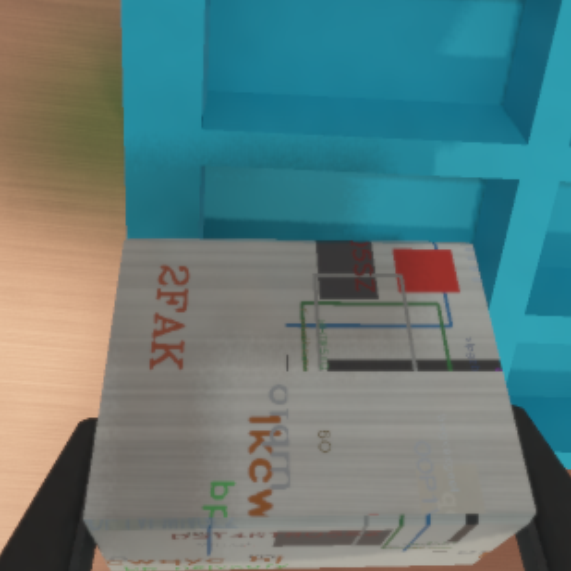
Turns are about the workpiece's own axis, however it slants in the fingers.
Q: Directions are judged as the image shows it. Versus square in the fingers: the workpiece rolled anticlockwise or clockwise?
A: clockwise
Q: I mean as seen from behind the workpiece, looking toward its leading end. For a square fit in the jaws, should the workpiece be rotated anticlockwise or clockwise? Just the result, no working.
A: anticlockwise
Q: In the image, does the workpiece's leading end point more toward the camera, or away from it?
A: away
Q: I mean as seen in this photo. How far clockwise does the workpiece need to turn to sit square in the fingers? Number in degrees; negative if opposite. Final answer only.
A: -6
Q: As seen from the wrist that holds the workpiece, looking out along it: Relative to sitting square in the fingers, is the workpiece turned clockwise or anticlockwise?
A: clockwise
